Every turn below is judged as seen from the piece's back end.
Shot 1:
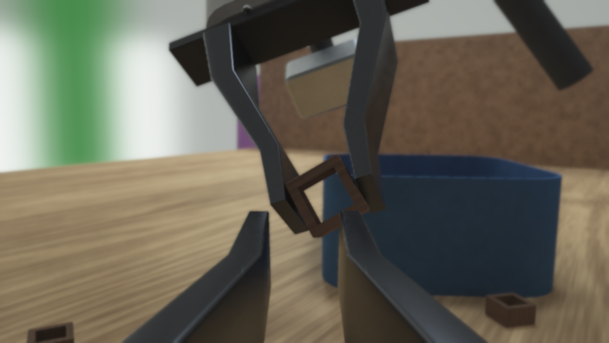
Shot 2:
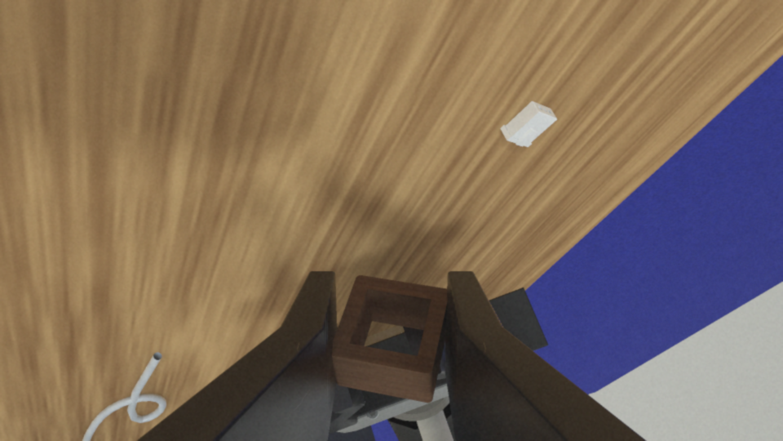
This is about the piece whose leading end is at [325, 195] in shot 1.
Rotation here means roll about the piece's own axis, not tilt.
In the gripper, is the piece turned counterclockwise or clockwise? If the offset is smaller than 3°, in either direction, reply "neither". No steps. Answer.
Clockwise

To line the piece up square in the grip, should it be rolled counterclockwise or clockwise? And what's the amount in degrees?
Counterclockwise, 13.7°
